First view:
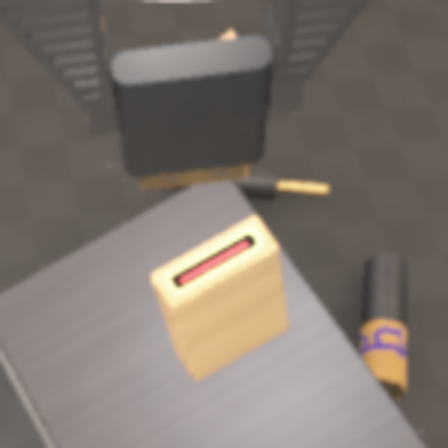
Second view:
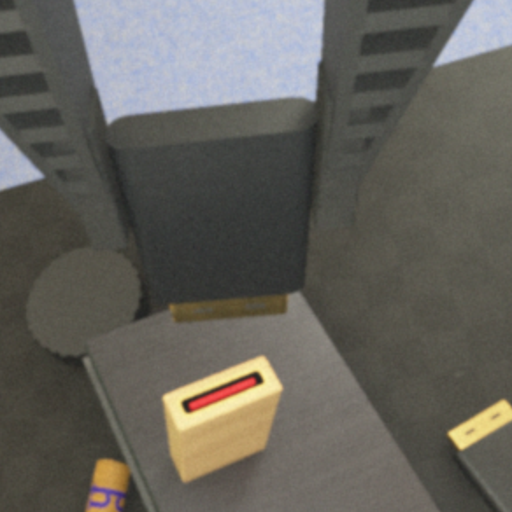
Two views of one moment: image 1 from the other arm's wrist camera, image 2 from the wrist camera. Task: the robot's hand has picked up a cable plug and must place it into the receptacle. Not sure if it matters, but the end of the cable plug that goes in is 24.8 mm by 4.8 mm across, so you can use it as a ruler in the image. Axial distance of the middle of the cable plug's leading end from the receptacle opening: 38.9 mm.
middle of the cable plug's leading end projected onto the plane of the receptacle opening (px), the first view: [213, 260]
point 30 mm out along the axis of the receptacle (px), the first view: [199, 197]

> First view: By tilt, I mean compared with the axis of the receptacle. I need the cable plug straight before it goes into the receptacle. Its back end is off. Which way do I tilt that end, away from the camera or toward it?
Away from the camera.

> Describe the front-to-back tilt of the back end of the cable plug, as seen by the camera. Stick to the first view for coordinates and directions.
Leaning toward the camera
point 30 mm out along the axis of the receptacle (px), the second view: [227, 333]
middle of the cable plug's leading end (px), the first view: [194, 176]
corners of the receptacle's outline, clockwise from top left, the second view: [178, 401], [258, 368], [266, 383], [185, 416]
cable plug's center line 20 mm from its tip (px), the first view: [192, 127]

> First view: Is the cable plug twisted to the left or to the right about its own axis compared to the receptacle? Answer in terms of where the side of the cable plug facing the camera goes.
left

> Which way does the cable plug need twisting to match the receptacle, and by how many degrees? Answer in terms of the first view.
Counterclockwise, 23.1°
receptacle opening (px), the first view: [214, 261]
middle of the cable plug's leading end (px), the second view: [229, 310]
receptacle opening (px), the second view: [223, 392]

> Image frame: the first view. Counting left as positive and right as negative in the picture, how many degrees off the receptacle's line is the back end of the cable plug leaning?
-6.1°
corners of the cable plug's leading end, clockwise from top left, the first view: [139, 173], [246, 160], [249, 178], [141, 191]
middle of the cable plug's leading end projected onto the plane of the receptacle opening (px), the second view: [223, 392]
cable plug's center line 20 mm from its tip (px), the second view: [222, 241]

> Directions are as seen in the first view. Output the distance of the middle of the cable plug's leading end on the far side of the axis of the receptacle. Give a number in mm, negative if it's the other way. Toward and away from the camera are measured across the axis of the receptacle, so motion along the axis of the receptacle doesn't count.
0.1

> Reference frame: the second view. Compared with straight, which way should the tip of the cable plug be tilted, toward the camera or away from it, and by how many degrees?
Away from the camera, 3.1°
